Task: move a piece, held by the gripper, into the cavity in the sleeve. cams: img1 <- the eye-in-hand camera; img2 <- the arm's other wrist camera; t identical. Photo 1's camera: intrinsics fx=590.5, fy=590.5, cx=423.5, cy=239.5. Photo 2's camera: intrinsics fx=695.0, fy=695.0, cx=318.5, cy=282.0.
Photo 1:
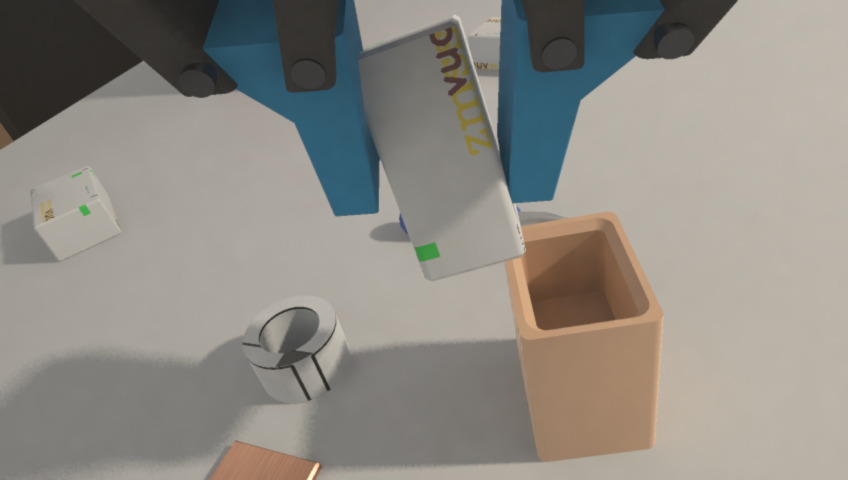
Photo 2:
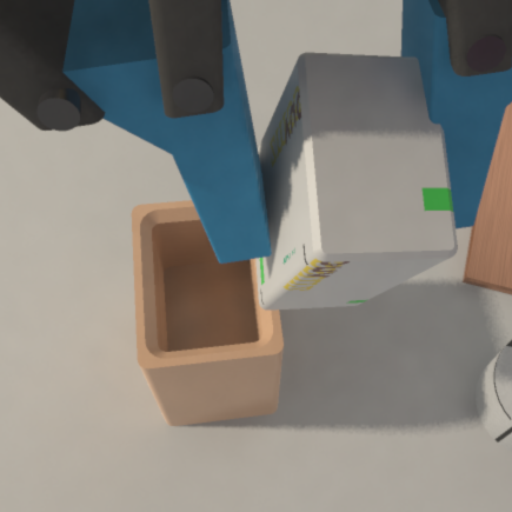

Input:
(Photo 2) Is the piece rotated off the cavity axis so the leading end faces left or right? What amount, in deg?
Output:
Left, 9 degrees
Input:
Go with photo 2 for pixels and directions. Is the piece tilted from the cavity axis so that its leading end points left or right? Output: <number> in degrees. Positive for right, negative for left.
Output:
-9
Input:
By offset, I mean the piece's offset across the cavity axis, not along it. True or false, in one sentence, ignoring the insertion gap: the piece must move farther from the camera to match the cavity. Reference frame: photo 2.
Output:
False, it must not move farther from the camera.
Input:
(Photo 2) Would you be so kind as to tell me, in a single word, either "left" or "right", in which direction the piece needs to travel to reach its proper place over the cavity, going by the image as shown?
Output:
left
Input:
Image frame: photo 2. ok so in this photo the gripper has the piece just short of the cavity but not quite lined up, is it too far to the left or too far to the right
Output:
too far to the right
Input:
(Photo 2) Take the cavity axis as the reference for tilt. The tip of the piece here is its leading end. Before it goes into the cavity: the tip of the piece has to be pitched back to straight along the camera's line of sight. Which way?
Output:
Toward the lens
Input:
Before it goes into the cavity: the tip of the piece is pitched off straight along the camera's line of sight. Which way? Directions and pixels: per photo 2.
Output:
Away from the lens
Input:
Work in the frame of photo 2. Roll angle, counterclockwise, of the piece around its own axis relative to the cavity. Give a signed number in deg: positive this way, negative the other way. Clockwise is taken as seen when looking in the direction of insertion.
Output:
-1
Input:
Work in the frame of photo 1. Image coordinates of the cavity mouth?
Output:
[572, 269]
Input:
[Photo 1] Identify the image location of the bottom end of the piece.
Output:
[475, 241]
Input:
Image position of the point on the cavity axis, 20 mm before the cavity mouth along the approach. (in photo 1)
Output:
[567, 190]
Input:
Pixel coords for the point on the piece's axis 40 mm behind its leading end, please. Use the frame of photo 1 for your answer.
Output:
[408, 42]
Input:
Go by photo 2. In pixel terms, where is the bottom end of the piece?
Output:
[304, 234]
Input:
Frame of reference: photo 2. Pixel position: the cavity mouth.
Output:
[204, 276]
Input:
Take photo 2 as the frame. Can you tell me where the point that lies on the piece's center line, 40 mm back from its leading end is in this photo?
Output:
[376, 156]
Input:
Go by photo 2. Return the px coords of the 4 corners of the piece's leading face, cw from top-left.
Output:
[253, 167], [343, 168], [356, 301], [263, 306]
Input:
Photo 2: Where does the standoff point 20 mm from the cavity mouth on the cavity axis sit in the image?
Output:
[196, 223]
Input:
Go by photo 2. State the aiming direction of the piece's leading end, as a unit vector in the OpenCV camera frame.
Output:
[-0.25, 0.18, 0.95]
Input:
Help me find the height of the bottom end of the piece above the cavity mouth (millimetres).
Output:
12 mm
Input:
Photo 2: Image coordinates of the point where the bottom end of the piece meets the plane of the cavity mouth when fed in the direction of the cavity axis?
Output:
[301, 264]
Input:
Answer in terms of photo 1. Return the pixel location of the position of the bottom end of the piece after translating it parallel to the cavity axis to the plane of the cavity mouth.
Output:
[483, 285]
